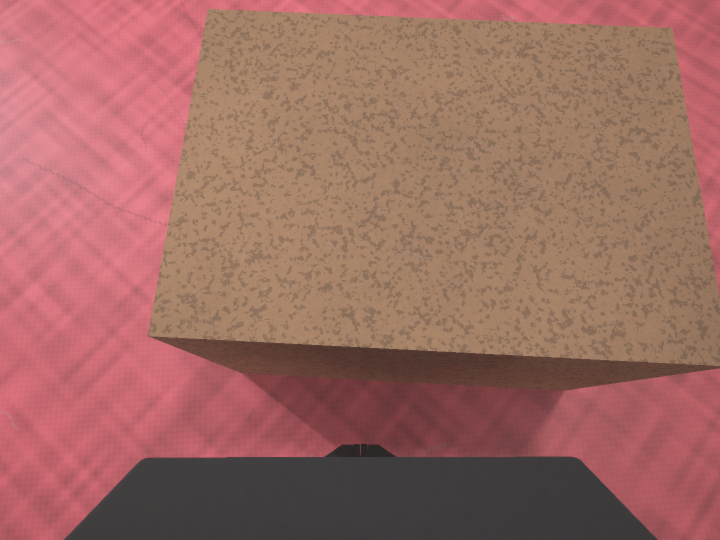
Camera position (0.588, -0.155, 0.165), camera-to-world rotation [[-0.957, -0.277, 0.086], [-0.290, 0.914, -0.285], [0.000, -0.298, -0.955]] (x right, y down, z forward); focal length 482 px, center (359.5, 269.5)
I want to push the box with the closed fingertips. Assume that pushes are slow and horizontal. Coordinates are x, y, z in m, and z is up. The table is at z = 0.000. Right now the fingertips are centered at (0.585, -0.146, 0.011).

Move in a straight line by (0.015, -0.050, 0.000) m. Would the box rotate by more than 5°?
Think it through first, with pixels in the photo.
The push goes from (360, 454) to (361, 285).
In the photo, it goes mostly up.
The center of mass is at (417, 232). Projected to the push's height, it's at (408, 261).
The push's line passes left of the center of mass.
Pushing up, left of the center of mass, turns it clockwise.
Answer: Yes.

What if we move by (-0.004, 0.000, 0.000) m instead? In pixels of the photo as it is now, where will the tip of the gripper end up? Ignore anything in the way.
(373, 458)

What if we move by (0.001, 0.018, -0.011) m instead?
(338, 510)
